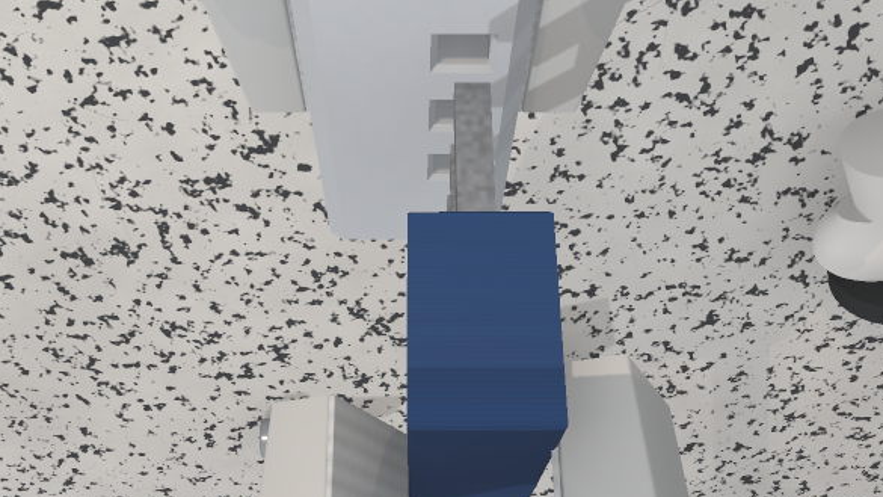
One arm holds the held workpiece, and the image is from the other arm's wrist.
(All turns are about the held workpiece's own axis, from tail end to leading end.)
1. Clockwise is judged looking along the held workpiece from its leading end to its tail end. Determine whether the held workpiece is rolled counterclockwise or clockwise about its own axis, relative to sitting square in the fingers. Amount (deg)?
24.5° counterclockwise
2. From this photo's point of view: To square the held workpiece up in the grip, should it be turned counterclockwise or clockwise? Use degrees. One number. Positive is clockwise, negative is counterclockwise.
-24.5
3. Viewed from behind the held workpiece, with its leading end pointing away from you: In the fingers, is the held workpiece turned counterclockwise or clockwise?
clockwise
